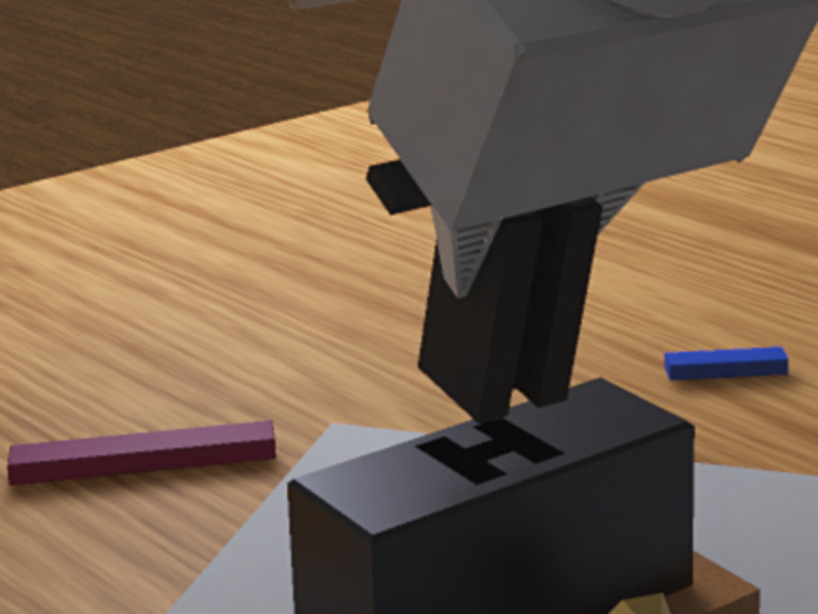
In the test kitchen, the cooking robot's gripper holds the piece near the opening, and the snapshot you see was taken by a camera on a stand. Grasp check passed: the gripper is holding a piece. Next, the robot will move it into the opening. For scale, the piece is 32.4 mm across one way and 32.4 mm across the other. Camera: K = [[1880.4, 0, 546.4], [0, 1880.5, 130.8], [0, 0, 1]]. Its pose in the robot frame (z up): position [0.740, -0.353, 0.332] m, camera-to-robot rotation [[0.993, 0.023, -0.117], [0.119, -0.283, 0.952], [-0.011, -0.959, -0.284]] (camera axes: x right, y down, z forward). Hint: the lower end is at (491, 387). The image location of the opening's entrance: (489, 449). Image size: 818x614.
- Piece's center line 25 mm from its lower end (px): (503, 314)
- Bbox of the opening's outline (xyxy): [420, 416, 558, 485]
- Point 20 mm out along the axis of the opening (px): (488, 388)
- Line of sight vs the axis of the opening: 64°
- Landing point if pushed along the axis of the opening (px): (492, 451)
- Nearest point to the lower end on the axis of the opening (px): (488, 385)
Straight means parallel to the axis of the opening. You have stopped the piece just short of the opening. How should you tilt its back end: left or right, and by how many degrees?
Left, 9°
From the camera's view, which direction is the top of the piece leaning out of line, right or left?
Right
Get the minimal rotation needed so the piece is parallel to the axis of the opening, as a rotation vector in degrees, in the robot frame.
[-6, -10, 0]
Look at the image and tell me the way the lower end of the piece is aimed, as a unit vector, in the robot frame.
[-0.18, 0.10, -0.98]
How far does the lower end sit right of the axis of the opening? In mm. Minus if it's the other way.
0.9
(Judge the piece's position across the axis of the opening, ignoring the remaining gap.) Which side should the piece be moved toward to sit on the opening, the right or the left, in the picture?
left
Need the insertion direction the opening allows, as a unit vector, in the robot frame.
[0.00, 0.00, -1.00]
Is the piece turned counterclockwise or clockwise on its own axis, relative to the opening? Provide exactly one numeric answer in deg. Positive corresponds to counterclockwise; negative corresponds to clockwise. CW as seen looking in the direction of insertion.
-1
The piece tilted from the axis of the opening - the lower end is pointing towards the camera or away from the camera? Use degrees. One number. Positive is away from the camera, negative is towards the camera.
7
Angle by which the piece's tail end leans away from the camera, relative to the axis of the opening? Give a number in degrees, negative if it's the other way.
-7
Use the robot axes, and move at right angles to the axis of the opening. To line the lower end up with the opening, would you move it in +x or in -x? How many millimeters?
1.1 mm -x
